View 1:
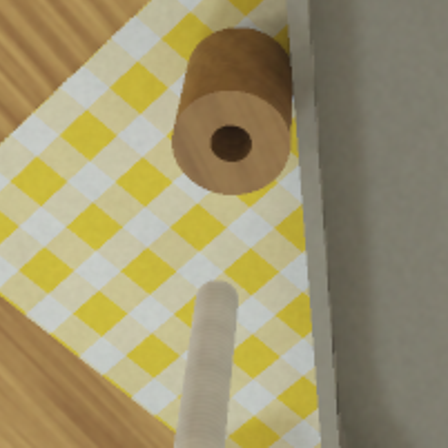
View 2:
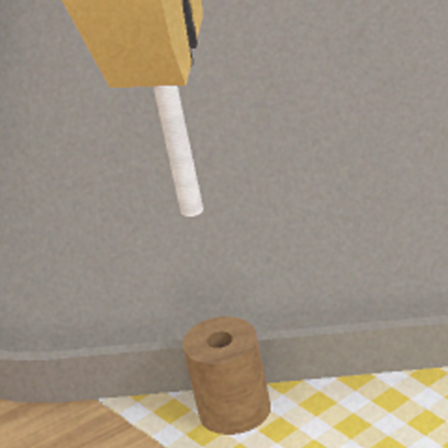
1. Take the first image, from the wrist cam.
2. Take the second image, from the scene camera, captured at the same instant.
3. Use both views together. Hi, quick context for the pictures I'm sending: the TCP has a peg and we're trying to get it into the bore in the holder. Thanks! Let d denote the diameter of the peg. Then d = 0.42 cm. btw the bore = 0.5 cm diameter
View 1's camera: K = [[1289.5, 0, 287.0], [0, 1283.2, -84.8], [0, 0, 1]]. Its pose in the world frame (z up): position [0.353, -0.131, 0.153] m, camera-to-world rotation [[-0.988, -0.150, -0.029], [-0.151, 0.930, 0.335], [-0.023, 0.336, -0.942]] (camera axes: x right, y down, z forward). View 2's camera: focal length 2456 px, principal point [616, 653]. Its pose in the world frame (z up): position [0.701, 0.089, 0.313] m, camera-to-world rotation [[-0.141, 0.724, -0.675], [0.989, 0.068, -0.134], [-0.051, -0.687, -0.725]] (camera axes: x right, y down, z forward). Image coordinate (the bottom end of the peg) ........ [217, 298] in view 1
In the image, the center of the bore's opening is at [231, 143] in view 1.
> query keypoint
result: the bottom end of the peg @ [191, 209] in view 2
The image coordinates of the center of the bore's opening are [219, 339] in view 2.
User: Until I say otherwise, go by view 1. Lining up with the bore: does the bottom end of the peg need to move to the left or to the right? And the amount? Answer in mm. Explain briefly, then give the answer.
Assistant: Tip at [217, 298], bore at [231, 143]
Gap along the axis ≈ 30.0 mm
Pushed straight in, it lands at [236, 143]
Its miss has a component of 5.0 px to the right
Scale that way ≈ 8.41 px/mm
Offset = 5.0 / 8.41 = 0.6 mm
So: Left, 0.6 mm

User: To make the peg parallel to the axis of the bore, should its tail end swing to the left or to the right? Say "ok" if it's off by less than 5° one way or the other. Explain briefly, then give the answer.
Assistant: Tip at [217, 298]
10 mm back along its center line: [209, 366]
If it were straight, that would be at [209, 366]
The difference has a component of 0.0 px to the right
At about 11.15 px/mm, that's 0.0 / 11.15 = 0.0 mm
Its tail end leans asin(0.0 / 10) = 0° that way
So: ok

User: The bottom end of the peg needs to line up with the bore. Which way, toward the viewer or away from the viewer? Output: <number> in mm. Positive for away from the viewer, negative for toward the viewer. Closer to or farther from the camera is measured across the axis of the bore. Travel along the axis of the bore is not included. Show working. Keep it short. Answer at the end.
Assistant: View 1: tip at [217, 298], bore at [231, 143]
View 2: tip at [191, 209], bore at [219, 339]
Let g be the gap along the axis, d the offset away from view 1's camera, and s the offset to the right in view 1
s ≈ 0.6 mm
In view 1 it looks 14.9 mm out along the axis: 0.5 g + 0.87 d = 14.9
In view 2 it looks 24.0 mm out along the axis: 0.79 g - 0.22 d + 0.58 s = 24.0
Solving: g = 29.9 mm, d = -0.1 mm
So: 0.1

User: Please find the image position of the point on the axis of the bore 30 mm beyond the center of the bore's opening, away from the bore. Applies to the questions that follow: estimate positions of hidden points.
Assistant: [211, 298]

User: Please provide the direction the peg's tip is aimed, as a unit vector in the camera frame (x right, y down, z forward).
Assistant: [0.02, -0.34, 0.94]

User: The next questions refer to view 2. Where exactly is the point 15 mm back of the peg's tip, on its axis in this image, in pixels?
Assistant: [176, 140]

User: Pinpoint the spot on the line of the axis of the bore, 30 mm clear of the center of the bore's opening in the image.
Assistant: [191, 211]

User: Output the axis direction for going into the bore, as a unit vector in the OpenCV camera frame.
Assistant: [0.05, 0.69, 0.73]

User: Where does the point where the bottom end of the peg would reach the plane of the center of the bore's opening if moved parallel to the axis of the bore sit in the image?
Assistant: [219, 337]
